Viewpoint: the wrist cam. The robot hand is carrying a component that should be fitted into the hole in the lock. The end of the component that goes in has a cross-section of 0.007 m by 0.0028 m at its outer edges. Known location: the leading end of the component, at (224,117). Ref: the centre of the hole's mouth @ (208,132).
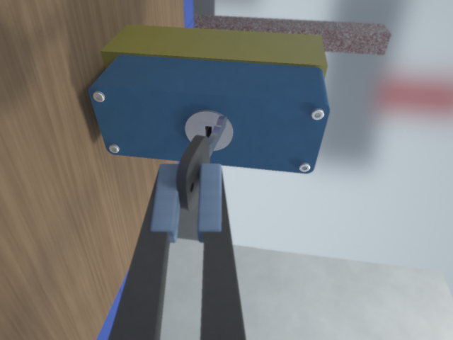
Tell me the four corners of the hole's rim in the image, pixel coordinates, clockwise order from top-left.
(205,125), (211,126), (212,138), (205,137)

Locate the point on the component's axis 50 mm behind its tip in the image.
(185,189)

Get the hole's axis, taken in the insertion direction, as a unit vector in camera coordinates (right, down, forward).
[0.14, -0.68, 0.72]

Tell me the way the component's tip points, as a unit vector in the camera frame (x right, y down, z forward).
[0.29, -0.65, 0.70]

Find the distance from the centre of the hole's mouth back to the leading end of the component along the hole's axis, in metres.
0.0046 m

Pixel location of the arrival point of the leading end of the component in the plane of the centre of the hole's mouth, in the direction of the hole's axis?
(225,112)

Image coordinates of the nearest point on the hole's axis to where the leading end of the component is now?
(207,137)

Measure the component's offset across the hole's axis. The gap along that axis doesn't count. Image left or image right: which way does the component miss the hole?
Image right

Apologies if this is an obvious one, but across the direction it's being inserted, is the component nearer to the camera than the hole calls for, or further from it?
nearer

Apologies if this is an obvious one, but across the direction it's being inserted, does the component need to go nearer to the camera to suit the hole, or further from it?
further

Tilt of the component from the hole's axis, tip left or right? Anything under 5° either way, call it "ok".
right

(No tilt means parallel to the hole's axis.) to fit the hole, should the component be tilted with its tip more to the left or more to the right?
left
